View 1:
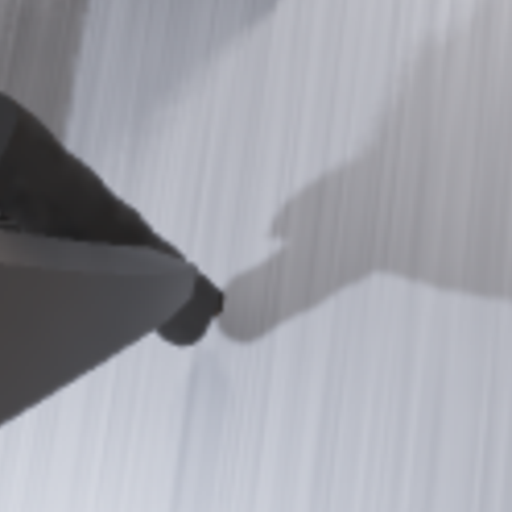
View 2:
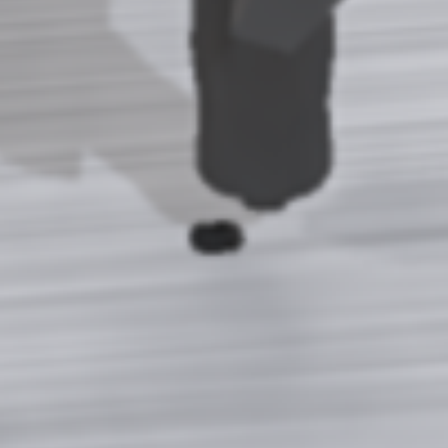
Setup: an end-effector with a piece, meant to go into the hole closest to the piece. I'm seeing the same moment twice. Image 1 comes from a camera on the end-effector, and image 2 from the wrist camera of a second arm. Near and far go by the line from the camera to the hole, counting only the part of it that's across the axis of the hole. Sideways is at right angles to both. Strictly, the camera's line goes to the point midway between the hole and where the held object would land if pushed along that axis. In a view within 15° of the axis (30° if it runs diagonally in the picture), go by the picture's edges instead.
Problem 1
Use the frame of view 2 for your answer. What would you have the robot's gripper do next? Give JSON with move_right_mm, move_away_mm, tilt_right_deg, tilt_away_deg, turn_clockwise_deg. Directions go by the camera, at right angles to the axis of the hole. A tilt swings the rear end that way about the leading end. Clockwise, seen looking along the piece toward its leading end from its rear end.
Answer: {"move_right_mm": -3.8, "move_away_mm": -1.1, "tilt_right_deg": 5, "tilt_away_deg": 1, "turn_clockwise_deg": -14}
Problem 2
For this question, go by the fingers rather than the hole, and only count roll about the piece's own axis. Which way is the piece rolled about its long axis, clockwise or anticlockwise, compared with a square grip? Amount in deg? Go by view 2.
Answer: Hard to tell from this view: somewhere between 9° clockwise and 20° anticlockwise. A closer look or another angle would help.
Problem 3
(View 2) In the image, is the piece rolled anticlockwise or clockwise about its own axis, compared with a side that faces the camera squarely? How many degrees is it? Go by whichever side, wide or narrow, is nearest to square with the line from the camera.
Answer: Can't tell exactly from this view: probably between 26° clockwise and 2° anticlockwise. I'd look again from closer, or from another side.
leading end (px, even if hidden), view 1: [199, 320]
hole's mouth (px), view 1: [212, 302]
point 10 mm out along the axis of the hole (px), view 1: [189, 287]
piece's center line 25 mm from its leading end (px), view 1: [137, 267]
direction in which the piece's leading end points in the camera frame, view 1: [0.39, 0.36, 0.85]
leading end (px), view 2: [264, 199]
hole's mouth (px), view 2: [216, 237]
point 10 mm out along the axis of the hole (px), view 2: [223, 164]
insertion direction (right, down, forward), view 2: [0.03, 0.59, 0.81]
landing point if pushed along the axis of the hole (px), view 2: [261, 232]
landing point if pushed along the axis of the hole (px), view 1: [210, 327]
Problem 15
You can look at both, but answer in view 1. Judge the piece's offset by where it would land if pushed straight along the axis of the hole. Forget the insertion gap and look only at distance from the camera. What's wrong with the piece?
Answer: Too close to the camera.
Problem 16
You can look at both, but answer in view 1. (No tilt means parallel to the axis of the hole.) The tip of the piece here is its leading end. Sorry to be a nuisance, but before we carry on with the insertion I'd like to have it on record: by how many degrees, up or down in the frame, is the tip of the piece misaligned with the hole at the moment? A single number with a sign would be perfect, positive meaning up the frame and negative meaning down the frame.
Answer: -4°
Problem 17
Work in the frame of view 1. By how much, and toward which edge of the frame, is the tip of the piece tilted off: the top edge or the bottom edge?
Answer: 4° toward the bottom edge
